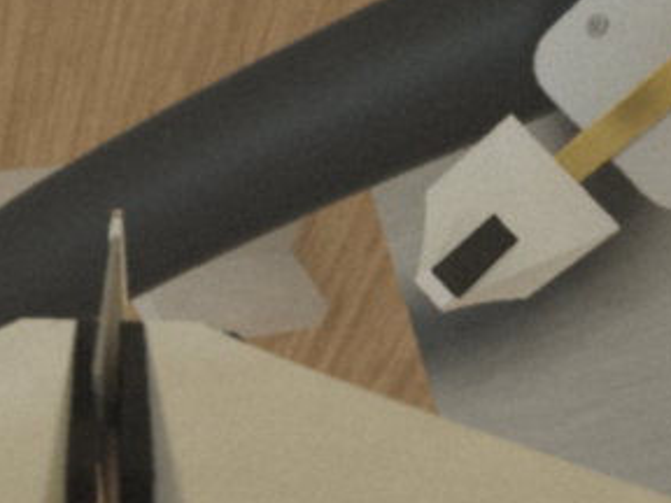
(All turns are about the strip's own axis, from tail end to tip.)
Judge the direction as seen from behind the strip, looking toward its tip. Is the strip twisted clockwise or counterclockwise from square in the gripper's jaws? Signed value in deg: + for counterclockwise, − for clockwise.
5
